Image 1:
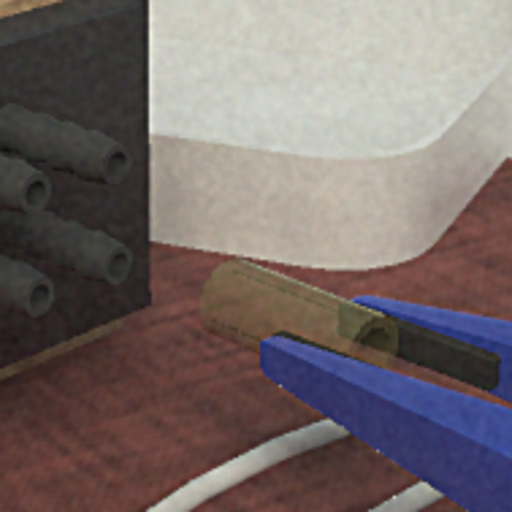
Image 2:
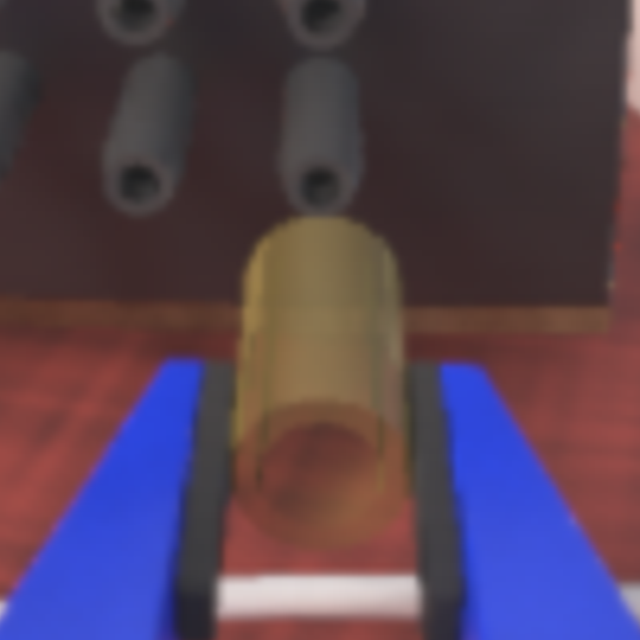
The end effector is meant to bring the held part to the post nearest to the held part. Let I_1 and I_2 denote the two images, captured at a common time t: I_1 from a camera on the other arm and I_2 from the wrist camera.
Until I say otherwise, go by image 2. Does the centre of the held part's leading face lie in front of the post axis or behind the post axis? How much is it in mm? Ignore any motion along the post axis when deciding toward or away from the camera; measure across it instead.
1.5 mm in front

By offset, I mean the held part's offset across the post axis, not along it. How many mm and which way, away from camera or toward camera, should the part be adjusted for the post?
1.5 mm away from the camera.
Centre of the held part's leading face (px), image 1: (226, 296)
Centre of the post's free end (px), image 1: (118, 265)
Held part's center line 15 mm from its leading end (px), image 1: (306, 329)
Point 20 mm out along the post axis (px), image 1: (216, 304)
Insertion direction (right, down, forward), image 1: [-0.72, -0.32, 0.62]
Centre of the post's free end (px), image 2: (319, 187)
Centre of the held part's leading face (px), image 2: (322, 282)
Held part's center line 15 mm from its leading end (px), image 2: (322, 382)
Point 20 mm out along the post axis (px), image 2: (318, 291)
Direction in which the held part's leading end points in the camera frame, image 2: [0.03, -0.24, 0.97]
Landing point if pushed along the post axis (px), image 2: (323, 171)
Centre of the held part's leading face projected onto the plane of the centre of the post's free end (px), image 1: (119, 255)
